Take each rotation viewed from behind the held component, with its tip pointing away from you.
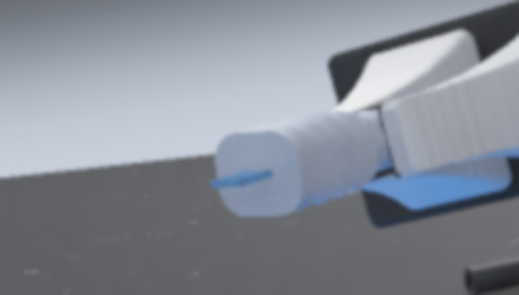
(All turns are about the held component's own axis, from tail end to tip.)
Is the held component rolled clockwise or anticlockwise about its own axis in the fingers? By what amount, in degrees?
anticlockwise, 9°
